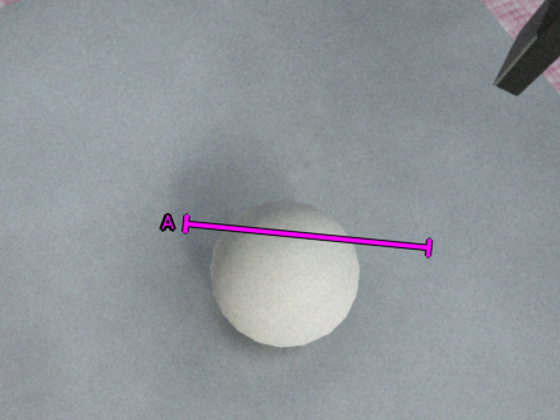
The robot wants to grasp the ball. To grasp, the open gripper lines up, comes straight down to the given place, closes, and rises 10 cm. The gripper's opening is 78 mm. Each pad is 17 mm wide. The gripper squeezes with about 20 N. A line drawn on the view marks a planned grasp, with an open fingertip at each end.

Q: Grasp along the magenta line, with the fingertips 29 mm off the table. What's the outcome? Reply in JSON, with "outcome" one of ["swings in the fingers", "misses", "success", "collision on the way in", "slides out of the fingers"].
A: {"outcome": "success"}
